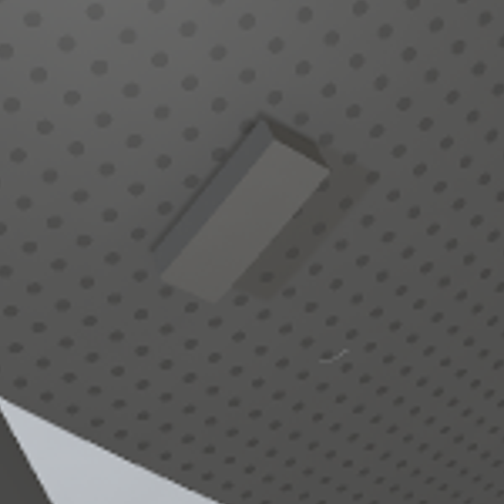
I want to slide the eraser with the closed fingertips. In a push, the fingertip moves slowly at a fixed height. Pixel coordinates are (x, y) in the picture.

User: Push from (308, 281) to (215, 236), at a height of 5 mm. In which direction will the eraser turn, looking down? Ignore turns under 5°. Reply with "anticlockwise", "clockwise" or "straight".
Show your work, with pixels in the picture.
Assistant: In the picture, it goes mostly left.
The center of mass is at (239, 214).
The push's line passes below the center of mass.
Pushing left, below the center of mass, turns it clockwise.
Answer: clockwise
